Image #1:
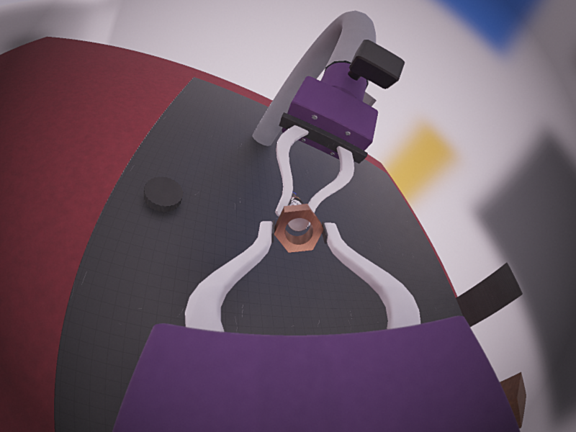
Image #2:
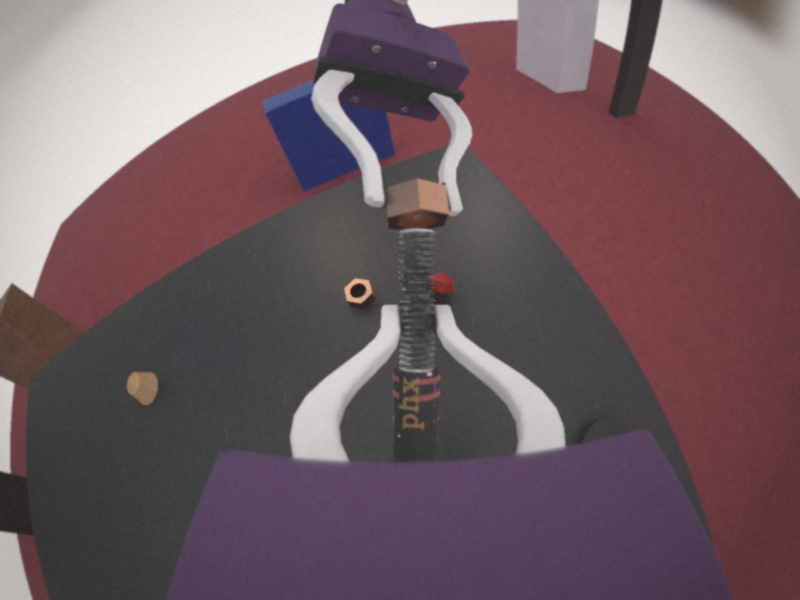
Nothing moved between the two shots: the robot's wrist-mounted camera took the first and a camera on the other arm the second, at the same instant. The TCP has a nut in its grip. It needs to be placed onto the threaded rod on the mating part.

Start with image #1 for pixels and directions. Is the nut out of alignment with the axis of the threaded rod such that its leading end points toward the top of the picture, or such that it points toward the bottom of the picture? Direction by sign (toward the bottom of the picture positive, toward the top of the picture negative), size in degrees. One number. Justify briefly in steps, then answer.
Leading end at [297, 223]
10 mm back along its center line: [298, 229]
If it were straight, that would be at [298, 227]
The difference has a component of 2.3 px toward the bottom of the picture
At about 1.62 px/mm, that's 2.3 / 1.62 = 1.4 mm
Its back end leans asin(1.4 / 10) = 8° that way, so its leading end points toward the top of the picture
Answer: -8
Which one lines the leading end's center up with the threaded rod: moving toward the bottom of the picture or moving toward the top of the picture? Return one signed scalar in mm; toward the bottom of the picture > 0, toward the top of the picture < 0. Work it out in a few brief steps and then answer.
Leading end at [297, 223], threaded rod at [298, 220]
Gap along the axis ≈ 4.8 mm
Pushed straight on, it lands at [296, 222]
Its miss has a component of 2.1 px toward the bottom of the picture
Scale that way ≈ 1.48 px/mm
Offset = 2.1 / 1.48 = 1.4 mm
Answer: -1.4
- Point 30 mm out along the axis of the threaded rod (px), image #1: [302, 230]
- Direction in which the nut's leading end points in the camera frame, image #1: [-0.01, -0.31, 0.95]
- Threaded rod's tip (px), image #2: [416, 231]
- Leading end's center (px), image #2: [417, 221]
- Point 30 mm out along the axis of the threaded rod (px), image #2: [415, 166]
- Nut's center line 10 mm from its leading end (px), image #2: [415, 200]
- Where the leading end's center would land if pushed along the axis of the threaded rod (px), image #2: [417, 232]
